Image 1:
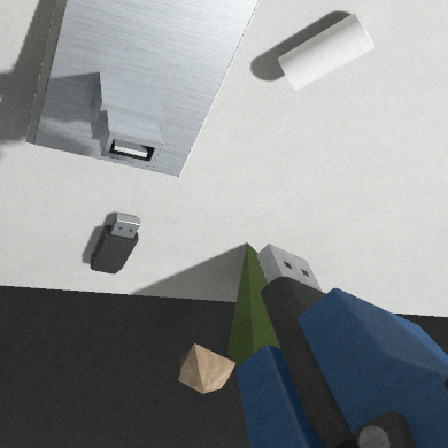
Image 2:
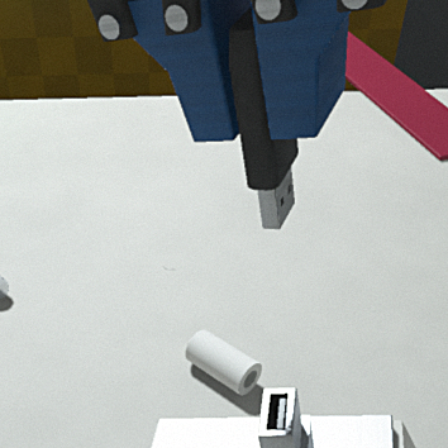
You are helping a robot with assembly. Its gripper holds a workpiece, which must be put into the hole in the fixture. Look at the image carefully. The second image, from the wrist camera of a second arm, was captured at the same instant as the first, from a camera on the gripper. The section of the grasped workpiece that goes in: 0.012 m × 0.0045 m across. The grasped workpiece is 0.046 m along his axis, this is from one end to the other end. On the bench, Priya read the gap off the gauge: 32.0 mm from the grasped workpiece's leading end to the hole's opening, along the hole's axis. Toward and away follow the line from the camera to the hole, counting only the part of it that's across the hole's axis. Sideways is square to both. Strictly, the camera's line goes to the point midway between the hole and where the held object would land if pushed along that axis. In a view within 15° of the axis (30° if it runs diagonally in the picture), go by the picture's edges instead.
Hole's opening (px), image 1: (131, 150)
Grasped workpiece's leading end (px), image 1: (281, 257)
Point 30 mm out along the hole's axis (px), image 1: (143, 217)
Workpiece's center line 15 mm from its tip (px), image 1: (304, 307)
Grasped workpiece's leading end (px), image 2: (279, 215)
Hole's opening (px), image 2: (277, 411)
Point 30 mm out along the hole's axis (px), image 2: (258, 316)
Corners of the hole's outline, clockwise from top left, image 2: (269, 393), (288, 392), (285, 430), (265, 430)
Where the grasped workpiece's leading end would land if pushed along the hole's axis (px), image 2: (294, 316)
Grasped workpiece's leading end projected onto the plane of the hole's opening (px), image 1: (244, 181)
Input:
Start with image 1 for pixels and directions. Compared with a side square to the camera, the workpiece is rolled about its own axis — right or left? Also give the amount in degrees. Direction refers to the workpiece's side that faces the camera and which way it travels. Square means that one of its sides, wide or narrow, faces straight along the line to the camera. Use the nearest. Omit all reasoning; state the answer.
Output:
Left, 31 deg
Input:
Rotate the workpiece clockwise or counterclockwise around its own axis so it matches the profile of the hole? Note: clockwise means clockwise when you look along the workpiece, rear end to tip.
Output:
Counterclockwise
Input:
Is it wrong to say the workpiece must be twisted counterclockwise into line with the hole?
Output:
No
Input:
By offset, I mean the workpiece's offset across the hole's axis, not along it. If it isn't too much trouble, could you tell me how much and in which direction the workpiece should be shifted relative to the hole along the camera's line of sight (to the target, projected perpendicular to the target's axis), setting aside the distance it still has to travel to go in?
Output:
23 mm toward the camera
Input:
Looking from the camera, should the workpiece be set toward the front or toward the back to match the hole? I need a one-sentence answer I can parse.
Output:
It should be set toward the front.
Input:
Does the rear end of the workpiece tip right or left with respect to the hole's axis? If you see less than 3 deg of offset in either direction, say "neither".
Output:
neither
